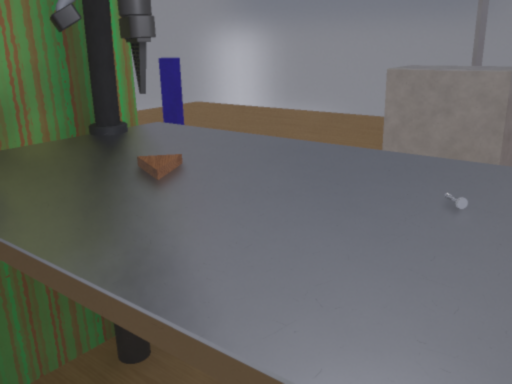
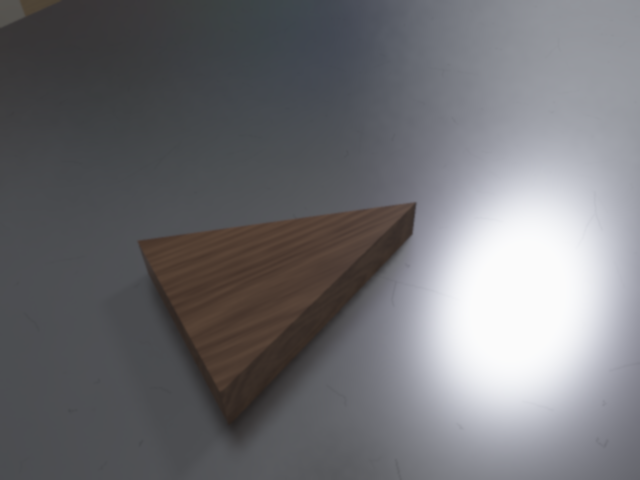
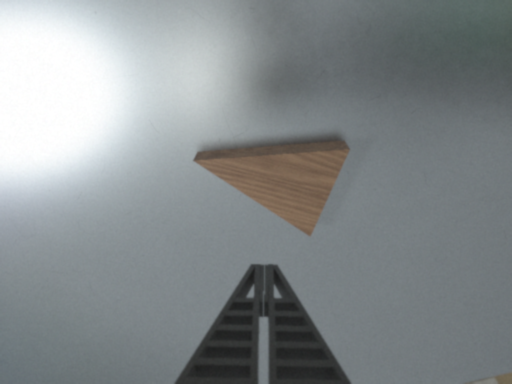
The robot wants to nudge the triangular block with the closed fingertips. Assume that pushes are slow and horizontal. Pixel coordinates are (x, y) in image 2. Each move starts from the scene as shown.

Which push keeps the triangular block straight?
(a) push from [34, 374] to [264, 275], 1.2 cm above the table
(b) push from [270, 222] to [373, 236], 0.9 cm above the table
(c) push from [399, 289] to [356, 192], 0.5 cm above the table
(a)
